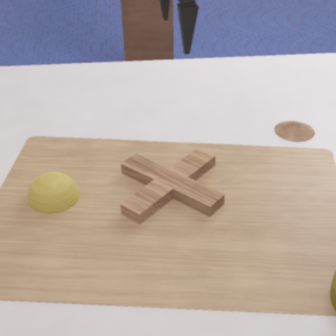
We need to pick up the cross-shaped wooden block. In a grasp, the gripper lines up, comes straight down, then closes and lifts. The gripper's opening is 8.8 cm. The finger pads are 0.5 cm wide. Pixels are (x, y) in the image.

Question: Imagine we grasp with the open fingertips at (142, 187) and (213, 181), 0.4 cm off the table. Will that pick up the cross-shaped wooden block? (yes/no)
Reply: yes
